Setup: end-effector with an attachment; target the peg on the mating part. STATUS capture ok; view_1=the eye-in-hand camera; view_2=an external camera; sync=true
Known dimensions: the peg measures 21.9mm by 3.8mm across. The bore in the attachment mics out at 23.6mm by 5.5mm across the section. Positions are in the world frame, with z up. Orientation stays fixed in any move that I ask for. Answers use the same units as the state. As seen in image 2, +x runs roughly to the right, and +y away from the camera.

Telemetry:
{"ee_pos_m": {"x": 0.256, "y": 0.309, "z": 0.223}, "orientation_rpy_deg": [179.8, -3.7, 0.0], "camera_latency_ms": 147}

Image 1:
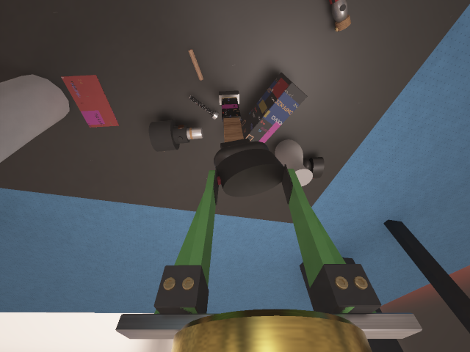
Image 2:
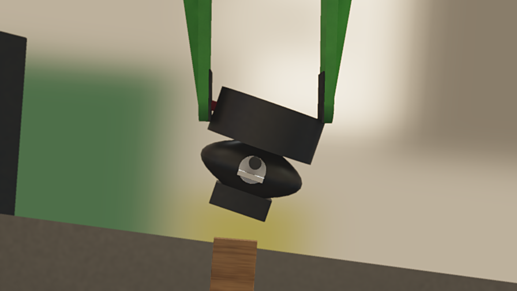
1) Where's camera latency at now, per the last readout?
147 ms

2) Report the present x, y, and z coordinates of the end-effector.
{"x": 0.256, "y": 0.309, "z": 0.223}

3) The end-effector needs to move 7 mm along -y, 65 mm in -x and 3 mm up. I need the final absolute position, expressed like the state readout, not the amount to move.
{"x": 0.191, "y": 0.302, "z": 0.226}
